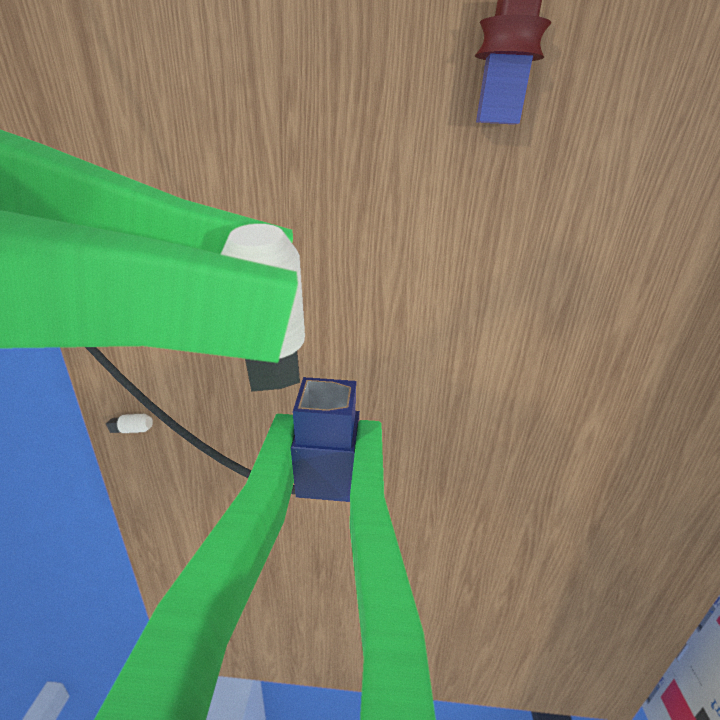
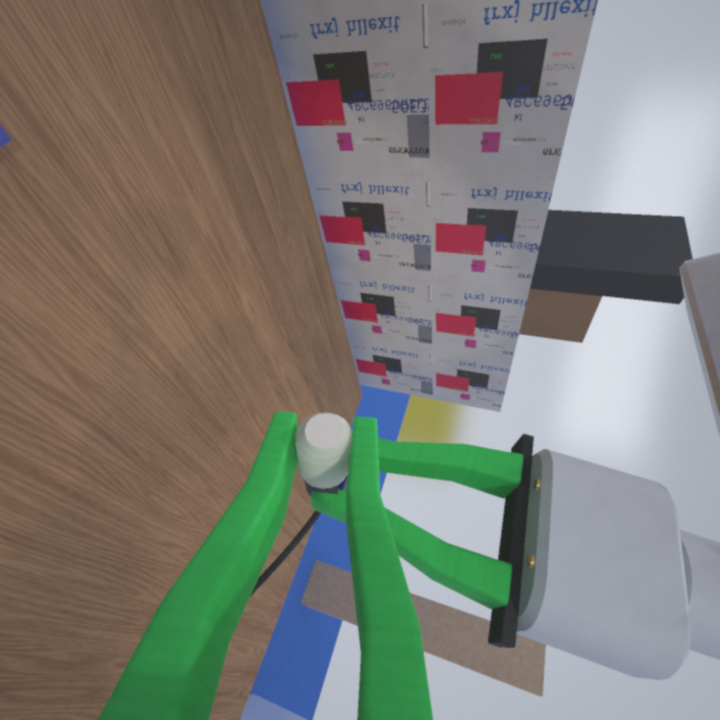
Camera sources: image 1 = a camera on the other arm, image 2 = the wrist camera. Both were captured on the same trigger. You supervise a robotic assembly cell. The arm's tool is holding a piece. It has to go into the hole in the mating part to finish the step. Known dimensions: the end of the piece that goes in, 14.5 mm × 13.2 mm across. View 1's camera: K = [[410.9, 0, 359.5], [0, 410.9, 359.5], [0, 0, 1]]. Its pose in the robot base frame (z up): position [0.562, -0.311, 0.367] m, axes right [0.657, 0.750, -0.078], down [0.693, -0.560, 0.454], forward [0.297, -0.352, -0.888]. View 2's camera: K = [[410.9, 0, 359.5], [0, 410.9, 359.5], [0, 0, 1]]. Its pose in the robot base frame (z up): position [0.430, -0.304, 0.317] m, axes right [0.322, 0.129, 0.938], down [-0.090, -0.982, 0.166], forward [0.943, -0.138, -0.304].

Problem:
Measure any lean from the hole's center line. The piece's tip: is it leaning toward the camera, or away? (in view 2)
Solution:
away

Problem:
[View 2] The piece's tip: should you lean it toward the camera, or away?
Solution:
toward

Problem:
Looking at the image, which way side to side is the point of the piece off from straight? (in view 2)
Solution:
Left

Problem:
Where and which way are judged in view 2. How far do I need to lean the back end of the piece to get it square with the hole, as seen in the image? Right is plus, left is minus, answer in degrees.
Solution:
-4°

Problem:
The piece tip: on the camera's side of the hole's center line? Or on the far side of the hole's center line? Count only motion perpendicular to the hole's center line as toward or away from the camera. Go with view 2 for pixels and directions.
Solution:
Camera's side

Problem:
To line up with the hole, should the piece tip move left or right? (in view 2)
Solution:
Right

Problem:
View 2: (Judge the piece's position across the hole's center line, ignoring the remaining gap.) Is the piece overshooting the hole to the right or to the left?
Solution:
left

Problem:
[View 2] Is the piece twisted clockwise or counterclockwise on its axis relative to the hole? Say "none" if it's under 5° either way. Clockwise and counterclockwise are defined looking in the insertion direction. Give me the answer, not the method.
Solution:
Counterclockwise

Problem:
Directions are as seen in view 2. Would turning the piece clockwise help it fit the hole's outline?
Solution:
Yes.

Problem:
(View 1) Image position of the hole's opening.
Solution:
(326, 395)

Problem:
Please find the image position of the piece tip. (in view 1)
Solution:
(275, 375)

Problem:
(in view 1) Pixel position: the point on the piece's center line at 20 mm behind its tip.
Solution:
(268, 322)

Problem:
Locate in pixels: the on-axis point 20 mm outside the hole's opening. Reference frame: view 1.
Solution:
(324, 345)

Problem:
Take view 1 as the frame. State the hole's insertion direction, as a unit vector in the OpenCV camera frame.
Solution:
[-0.03, 0.81, 0.59]

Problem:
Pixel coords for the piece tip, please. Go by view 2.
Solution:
(324, 476)

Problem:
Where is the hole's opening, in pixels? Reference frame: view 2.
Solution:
(328, 451)

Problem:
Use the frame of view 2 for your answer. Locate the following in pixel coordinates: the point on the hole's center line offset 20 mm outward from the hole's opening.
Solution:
(325, 433)

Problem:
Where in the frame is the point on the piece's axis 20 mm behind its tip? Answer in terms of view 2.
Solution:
(324, 458)

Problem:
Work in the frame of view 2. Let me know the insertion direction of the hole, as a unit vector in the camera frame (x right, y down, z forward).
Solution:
[0.00, 0.58, 0.82]

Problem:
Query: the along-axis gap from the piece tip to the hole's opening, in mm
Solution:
10.6

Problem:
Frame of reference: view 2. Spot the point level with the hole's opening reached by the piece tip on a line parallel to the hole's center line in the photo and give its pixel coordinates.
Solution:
(325, 484)

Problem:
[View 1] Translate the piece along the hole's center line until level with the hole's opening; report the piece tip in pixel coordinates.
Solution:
(278, 400)
